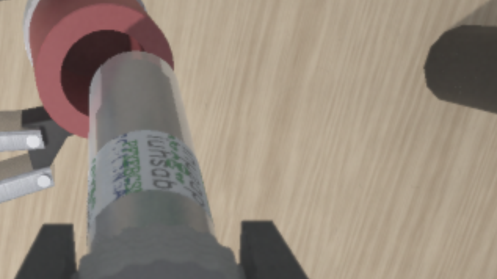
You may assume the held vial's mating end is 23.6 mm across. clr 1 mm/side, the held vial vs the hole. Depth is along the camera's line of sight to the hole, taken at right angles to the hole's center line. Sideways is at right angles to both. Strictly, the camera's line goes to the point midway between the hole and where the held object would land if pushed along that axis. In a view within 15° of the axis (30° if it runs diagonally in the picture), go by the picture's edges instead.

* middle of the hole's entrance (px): [106, 76]
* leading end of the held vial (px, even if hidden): [134, 93]
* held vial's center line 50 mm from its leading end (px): [146, 195]
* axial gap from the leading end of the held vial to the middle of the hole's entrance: 13 mm
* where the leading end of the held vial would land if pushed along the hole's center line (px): [126, 77]

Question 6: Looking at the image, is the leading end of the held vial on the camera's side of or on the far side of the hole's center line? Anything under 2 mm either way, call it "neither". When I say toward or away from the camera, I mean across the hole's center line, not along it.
far side

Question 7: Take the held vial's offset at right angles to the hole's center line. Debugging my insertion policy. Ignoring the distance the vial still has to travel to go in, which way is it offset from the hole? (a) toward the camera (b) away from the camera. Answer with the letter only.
b

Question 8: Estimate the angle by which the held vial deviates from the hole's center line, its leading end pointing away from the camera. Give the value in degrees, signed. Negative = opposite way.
-1

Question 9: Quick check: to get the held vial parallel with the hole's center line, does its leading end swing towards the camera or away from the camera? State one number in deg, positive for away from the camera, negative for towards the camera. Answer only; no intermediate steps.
1

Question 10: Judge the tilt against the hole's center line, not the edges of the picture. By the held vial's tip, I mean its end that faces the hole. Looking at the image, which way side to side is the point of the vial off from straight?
Right

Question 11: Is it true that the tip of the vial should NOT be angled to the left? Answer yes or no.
no
